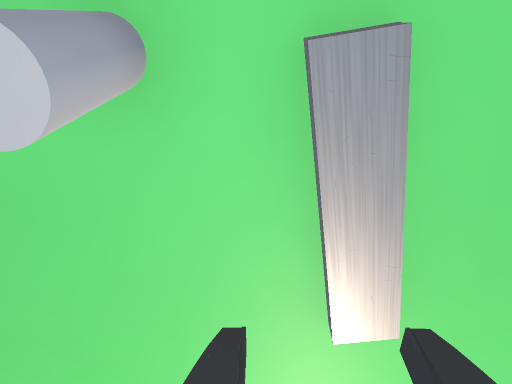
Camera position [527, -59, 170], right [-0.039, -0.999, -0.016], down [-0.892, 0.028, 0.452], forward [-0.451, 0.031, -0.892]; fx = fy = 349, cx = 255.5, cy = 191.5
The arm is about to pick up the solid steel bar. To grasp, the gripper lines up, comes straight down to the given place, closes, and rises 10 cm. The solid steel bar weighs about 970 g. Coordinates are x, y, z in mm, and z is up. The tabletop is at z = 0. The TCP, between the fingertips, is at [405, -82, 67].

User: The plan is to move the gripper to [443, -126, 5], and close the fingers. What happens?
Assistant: A finger hits the solid steel bar on the way in.
